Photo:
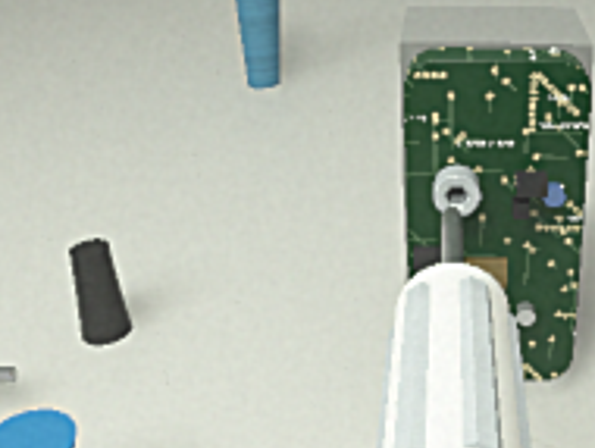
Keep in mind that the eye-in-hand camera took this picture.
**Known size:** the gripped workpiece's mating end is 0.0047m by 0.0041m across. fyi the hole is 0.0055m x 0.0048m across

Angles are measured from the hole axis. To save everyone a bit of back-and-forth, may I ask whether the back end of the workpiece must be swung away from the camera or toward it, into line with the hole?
Away
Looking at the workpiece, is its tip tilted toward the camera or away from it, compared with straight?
away
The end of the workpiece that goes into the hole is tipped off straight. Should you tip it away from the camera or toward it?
toward
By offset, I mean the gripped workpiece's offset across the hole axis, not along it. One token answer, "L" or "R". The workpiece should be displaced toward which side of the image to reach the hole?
R
